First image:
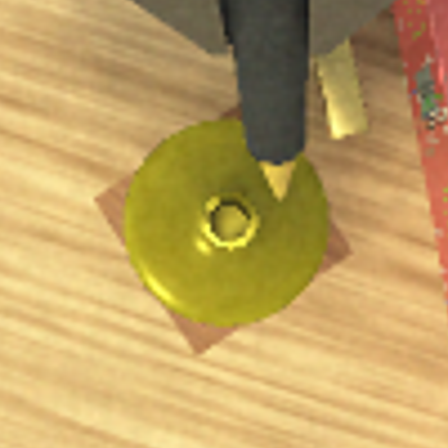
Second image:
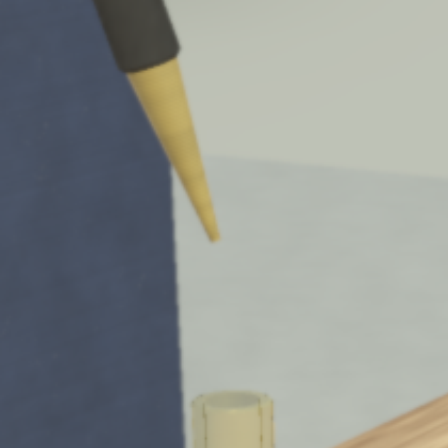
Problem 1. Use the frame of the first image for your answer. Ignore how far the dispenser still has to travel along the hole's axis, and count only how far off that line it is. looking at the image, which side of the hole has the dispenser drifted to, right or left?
right

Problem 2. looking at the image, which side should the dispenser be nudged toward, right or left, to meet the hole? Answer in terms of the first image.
left

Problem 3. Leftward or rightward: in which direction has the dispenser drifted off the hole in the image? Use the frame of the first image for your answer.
Rightward

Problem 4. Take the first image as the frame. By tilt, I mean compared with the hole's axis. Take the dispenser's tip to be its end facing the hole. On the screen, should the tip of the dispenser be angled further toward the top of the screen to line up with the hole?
Yes

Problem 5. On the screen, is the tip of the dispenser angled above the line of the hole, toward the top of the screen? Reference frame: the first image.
No

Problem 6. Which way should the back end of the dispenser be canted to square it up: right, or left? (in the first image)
It should be canted right.

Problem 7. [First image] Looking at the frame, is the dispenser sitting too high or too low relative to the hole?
Too high
